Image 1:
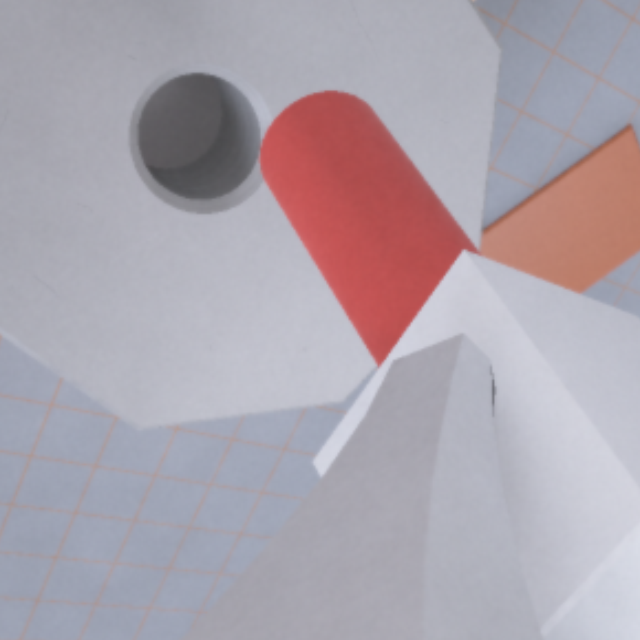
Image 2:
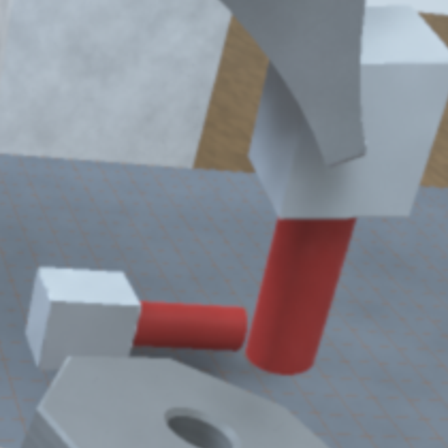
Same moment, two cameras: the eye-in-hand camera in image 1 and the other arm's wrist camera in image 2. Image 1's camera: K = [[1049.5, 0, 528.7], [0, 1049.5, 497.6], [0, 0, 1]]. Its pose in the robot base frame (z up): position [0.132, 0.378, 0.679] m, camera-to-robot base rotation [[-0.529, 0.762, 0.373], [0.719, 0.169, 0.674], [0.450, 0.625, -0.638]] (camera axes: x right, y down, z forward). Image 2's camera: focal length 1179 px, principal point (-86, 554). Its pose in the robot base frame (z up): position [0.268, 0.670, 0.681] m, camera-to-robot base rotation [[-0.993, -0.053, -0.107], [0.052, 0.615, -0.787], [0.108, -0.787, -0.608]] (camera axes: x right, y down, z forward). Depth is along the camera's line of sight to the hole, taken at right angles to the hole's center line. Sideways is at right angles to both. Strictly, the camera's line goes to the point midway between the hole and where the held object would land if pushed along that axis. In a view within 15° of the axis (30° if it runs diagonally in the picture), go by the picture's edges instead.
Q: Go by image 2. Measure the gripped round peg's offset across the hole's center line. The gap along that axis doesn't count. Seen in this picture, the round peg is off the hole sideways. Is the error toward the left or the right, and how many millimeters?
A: Toward the right, 7.8 mm
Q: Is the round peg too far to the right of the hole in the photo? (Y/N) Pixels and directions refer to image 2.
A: Y
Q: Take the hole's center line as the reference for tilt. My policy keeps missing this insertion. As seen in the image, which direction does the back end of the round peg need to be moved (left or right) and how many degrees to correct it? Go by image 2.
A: Right, 11 degrees
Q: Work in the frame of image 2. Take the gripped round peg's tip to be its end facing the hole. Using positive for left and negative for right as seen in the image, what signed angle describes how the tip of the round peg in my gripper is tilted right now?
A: -11°
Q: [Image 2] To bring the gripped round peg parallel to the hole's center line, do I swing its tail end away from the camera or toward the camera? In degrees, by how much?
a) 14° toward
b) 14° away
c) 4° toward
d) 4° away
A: b
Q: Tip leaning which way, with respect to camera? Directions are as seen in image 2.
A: Away from the camera.
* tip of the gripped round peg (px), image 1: (322, 151)
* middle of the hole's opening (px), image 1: (204, 141)
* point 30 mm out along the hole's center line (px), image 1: (289, 206)
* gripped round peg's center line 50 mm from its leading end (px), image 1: (523, 446)
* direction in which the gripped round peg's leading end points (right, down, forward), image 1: [-0.48, -0.72, 0.50]
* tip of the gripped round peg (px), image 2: (279, 354)
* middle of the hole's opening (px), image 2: (202, 430)
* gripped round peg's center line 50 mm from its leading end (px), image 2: (336, 144)
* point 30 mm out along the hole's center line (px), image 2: (258, 319)
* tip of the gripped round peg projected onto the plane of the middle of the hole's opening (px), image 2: (232, 444)
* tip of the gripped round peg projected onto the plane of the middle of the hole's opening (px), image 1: (249, 104)
